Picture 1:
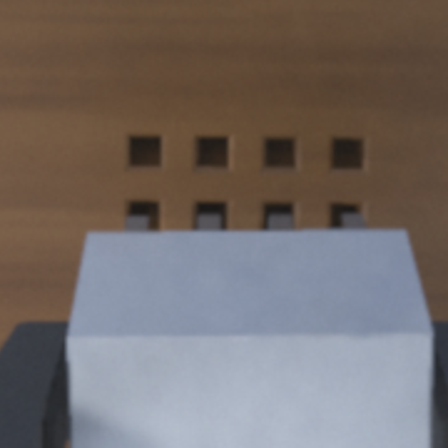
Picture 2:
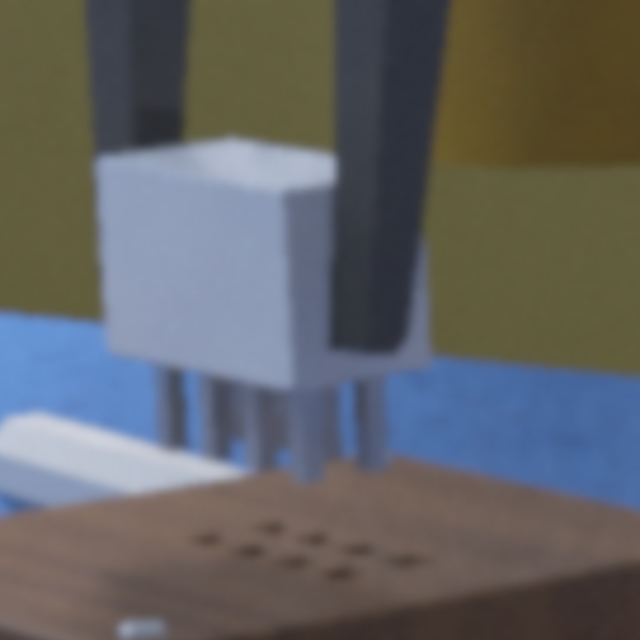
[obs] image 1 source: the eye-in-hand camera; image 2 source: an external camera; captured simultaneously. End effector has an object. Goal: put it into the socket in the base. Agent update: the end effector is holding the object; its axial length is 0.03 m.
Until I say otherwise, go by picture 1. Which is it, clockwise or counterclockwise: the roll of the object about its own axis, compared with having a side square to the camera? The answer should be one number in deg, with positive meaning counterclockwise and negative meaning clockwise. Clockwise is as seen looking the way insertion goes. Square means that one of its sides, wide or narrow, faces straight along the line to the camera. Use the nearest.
-2
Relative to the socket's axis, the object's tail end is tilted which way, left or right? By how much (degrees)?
0°
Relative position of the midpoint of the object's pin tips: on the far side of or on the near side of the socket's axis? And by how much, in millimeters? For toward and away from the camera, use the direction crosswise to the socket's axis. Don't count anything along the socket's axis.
far side, 3.9 mm
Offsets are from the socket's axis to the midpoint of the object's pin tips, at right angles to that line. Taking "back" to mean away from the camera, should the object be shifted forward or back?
forward
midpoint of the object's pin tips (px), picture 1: (245, 259)
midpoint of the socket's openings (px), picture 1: (246, 186)
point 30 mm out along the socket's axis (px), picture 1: (251, 322)
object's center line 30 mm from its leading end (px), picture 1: (250, 422)
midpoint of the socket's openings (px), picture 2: (309, 549)
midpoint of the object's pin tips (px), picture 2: (272, 459)
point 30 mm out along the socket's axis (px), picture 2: (296, 260)
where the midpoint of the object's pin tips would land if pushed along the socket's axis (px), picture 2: (276, 554)
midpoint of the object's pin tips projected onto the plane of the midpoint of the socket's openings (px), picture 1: (243, 218)
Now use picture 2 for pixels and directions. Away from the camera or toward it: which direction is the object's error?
Toward the camera.
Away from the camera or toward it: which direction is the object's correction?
Away from the camera.
